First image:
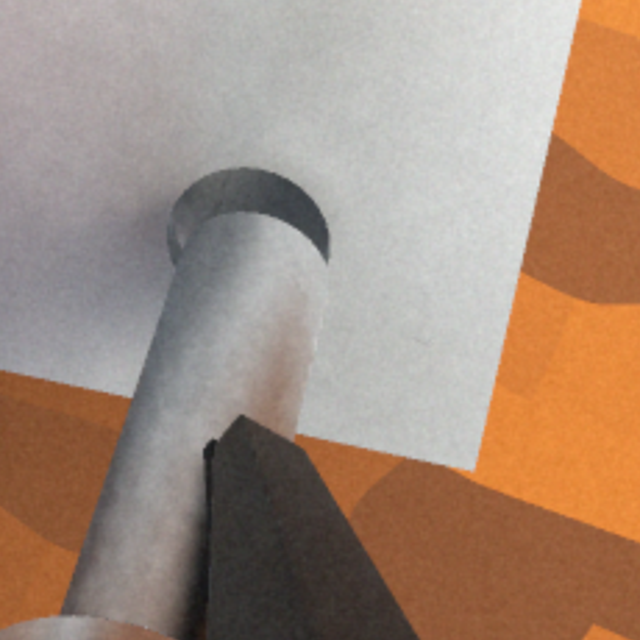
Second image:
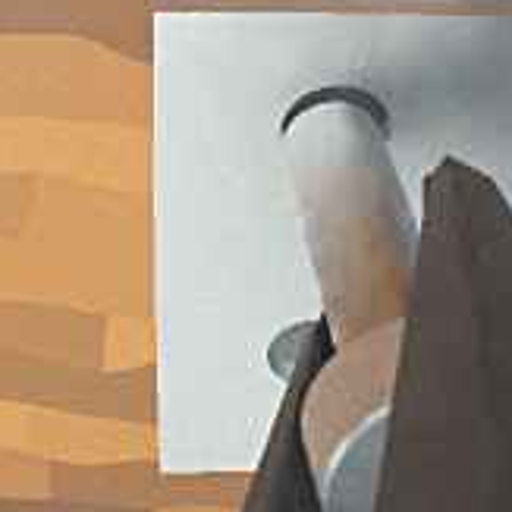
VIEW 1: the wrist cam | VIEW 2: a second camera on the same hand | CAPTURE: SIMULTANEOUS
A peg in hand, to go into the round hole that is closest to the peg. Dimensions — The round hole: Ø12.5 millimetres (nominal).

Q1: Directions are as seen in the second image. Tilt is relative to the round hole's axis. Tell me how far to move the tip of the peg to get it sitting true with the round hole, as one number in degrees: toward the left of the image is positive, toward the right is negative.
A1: -6°
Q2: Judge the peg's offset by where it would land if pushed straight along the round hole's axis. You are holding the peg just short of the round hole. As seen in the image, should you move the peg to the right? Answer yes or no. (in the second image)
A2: Yes
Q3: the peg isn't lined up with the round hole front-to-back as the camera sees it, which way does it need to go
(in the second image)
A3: back, away from the camera
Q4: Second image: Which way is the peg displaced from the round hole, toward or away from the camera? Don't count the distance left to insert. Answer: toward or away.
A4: toward
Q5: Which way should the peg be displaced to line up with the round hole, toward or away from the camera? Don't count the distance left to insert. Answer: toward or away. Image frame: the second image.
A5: away
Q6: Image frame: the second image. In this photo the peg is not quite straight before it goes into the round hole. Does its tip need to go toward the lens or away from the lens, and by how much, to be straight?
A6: Toward the lens, 7°
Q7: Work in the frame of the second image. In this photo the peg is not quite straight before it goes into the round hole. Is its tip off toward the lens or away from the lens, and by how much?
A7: Away from the lens, 7°
